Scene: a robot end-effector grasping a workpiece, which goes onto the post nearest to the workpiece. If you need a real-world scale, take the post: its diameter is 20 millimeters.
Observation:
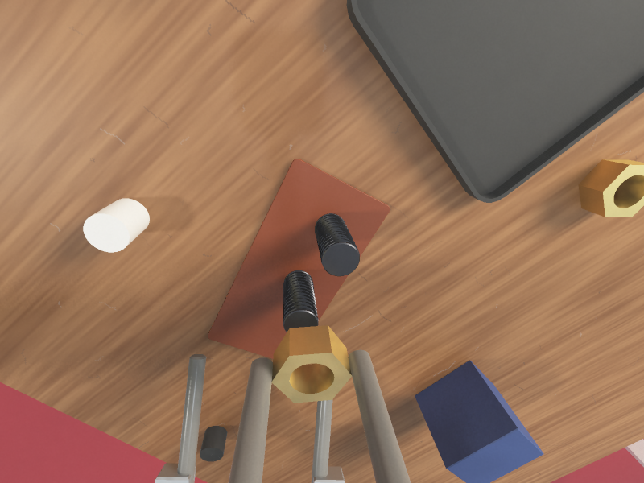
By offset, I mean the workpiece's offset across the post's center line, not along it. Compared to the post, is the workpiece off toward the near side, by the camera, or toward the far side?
Toward the far side, 3.8 mm.
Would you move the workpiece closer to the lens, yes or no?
Yes
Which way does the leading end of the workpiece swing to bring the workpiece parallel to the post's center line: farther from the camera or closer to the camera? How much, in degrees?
farther, 2.3°
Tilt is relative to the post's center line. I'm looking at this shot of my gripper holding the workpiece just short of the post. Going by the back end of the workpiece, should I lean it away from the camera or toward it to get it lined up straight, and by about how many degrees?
Toward the camera, 2.3°
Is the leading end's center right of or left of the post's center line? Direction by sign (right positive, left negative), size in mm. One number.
+3.8
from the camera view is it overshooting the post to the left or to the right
to the right
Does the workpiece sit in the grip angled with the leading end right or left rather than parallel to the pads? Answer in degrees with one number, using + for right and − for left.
0.0
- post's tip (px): [300, 324]
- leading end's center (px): [310, 350]
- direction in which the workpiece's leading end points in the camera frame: [-0.07, -0.46, 0.88]
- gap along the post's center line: 15.2 mm
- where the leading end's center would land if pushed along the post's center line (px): [308, 329]
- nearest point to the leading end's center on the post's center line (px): [302, 345]
